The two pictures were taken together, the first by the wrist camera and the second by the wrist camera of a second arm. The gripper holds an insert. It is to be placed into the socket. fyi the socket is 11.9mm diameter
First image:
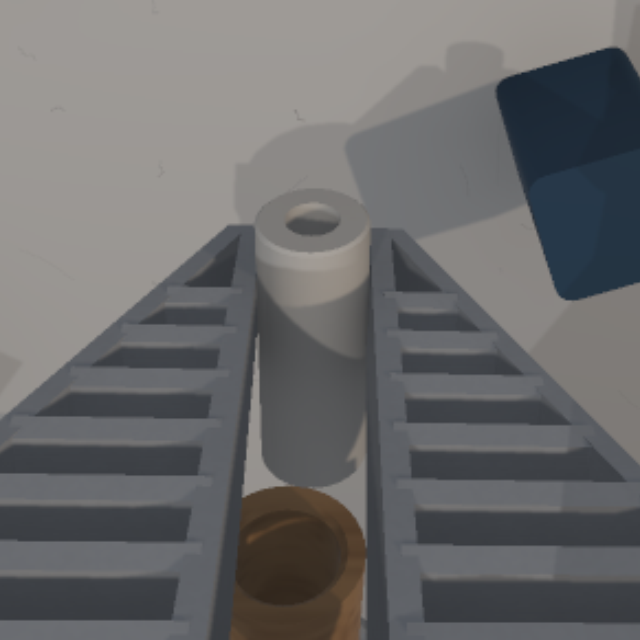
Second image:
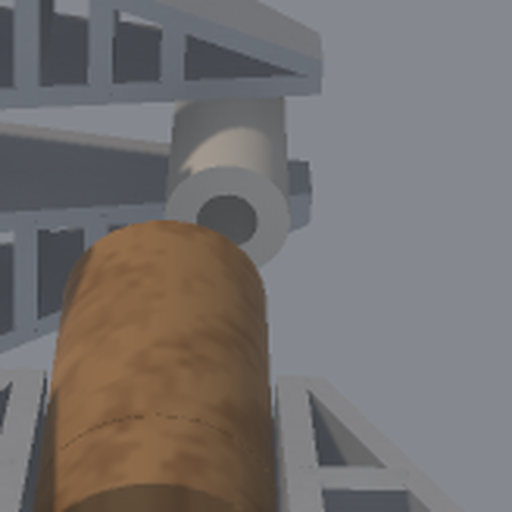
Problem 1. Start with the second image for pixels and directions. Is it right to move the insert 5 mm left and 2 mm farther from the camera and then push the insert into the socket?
No. Swing the insert's tail end 2 degrees closer to the camera, pivoting on its tip. Then make that move, and guide it straight in.
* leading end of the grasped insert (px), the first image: (314, 446)
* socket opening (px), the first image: (285, 550)
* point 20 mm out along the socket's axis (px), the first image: (290, 411)
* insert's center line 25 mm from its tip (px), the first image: (312, 257)
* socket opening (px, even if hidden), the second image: (164, 306)
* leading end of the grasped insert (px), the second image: (226, 221)
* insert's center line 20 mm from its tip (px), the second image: (229, 122)
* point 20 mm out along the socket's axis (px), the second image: (170, 185)
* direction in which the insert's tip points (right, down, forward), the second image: [0.03, 0.38, -0.92]
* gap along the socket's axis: 10 mm
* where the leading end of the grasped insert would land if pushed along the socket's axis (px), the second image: (227, 283)
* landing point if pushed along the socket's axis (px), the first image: (311, 511)
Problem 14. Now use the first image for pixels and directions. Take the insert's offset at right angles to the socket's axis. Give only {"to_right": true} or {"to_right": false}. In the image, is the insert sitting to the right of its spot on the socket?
{"to_right": true}
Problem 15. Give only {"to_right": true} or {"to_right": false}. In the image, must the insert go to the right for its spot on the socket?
{"to_right": false}
